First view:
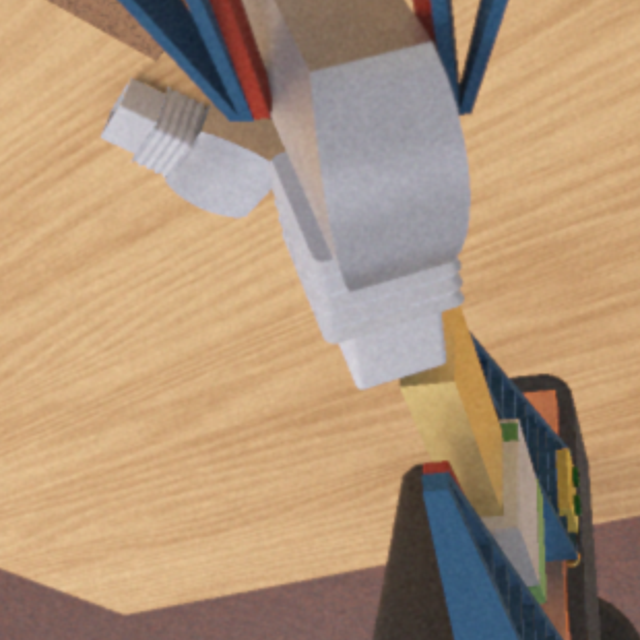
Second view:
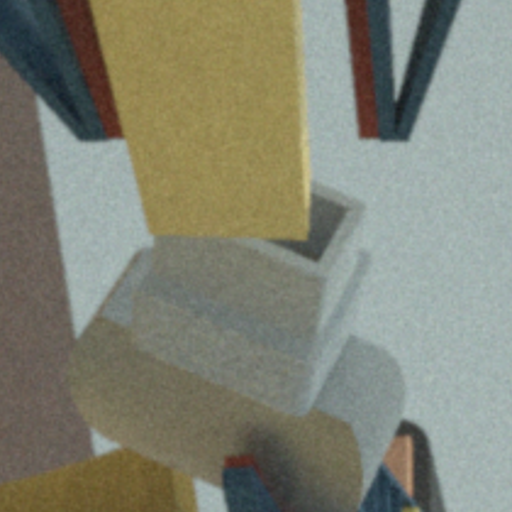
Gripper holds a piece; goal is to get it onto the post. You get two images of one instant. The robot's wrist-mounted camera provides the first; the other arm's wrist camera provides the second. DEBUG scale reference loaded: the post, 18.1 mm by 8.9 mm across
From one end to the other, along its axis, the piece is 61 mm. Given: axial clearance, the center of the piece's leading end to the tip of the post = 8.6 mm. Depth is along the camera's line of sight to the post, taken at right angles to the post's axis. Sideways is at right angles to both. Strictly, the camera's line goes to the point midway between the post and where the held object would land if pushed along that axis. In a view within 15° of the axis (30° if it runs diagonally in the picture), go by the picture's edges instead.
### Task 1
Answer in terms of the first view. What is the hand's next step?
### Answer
Tilt the piece's rear end 10° to the left and 5° nearer to the camera, pivoting on its leading end. Roll it 22° clockwise, as seen from its rear end. Move the piece 6.3 mm to the right and 0.8 mm further from the camera. Then guide it straight on.

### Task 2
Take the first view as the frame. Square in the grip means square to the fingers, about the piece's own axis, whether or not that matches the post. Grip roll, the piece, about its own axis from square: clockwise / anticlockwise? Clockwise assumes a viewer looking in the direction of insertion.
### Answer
anticlockwise
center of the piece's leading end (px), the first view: (380, 325)
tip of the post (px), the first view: (428, 337)
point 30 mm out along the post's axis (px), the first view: (383, 218)
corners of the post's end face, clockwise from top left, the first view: (403, 295), (455, 289), (454, 381), (399, 387)
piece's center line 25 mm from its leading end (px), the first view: (360, 203)
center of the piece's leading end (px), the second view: (263, 204)
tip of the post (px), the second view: (230, 204)
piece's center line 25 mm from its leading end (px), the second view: (248, 321)
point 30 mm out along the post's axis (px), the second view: (249, 326)
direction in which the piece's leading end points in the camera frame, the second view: [0.20, -0.51, -0.84]
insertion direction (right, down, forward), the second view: [0.06, -0.41, -0.91]
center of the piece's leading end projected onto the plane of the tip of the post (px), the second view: (258, 164)
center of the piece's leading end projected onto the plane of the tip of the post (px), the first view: (393, 355)
